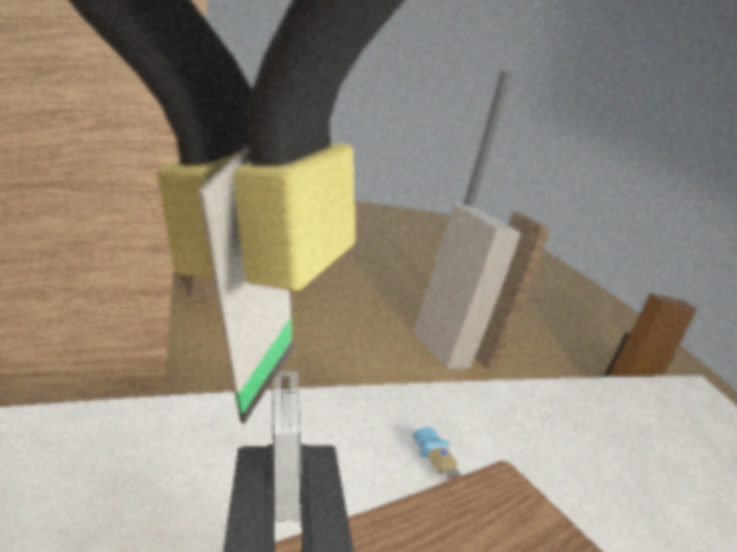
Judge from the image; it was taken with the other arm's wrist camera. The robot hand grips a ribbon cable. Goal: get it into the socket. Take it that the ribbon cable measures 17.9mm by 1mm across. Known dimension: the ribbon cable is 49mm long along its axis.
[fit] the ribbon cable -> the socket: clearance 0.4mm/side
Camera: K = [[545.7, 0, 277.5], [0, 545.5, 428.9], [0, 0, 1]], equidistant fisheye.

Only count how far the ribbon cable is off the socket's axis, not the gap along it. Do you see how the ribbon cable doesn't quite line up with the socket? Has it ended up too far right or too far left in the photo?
It's ended up too far left.
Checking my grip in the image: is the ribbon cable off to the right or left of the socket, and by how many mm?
Left, 3.6 mm
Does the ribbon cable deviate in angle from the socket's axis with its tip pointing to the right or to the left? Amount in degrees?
Right, 1 deg
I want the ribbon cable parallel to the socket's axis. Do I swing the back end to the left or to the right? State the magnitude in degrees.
Right, 1 deg
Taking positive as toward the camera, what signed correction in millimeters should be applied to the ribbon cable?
-11.6 mm
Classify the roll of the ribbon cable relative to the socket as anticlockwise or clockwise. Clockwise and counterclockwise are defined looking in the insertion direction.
Clockwise
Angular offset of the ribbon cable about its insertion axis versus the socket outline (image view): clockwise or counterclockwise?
clockwise
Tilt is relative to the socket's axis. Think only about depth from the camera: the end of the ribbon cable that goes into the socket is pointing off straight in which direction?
Away from the camera
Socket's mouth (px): [285, 399]
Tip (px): [266, 385]
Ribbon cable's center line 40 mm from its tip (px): [250, 211]
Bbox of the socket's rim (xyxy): [281, 375, 290, 427]
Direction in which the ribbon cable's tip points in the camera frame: [0.04, 0.49, 0.87]
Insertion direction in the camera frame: [0.02, 0.77, 0.64]
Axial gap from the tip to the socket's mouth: 11.9 mm
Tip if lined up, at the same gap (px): [284, 352]
